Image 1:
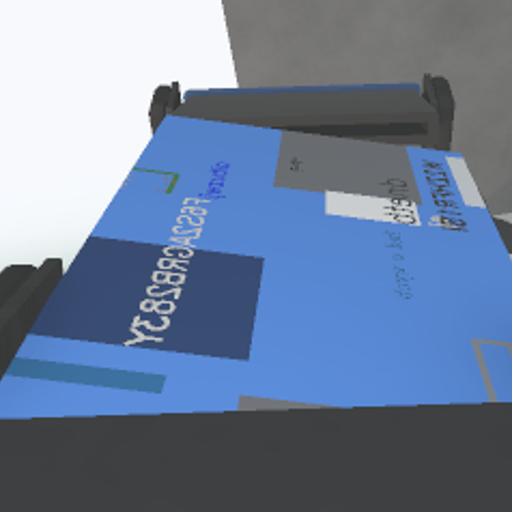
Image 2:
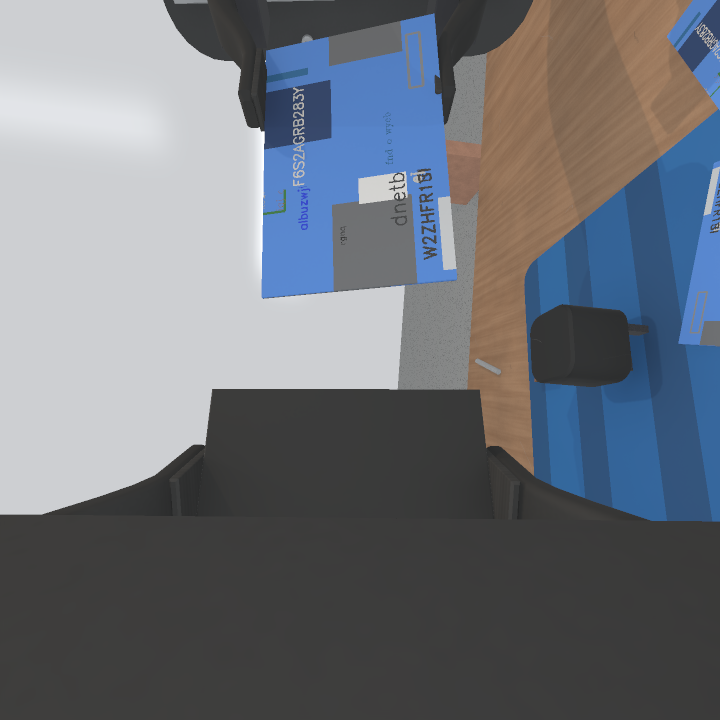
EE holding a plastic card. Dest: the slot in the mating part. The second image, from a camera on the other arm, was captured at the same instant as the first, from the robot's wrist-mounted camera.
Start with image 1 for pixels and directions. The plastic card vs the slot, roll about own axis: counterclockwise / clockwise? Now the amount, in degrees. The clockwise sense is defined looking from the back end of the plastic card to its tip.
clockwise, 9°

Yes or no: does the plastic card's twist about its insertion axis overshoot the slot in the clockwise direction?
Yes

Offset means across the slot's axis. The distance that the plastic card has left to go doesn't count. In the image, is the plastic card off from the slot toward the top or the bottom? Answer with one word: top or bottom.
top

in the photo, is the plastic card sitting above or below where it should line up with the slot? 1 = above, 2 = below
1

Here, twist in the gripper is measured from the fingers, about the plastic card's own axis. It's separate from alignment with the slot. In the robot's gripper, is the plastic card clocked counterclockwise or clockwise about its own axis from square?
clockwise
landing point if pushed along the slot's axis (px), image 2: (355, 398)
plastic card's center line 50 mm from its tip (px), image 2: (350, 132)
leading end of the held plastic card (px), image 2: (354, 289)
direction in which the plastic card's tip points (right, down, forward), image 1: [0.01, -0.29, 0.96]
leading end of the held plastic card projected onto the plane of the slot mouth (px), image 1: (312, 108)
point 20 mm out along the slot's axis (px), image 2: (345, 315)
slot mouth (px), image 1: (302, 132)
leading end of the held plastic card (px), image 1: (313, 136)

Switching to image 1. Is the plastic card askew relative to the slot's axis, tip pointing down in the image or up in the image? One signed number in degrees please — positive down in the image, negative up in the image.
-8

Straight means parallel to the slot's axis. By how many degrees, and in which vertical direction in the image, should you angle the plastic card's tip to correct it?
8° down
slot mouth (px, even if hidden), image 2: (345, 393)
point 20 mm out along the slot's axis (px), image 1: (301, 152)

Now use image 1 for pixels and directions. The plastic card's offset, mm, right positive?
2.2 mm
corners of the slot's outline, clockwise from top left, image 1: (175, 129), (428, 121), (428, 134), (176, 142)

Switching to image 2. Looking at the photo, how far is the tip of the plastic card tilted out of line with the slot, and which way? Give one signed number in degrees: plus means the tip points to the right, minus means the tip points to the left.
2°

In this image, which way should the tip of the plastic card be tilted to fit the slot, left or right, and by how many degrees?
Left, 2 degrees

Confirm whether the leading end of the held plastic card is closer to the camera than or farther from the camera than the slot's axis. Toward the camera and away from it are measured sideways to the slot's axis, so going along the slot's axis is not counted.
farther

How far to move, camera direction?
5.2 mm toward the camera.
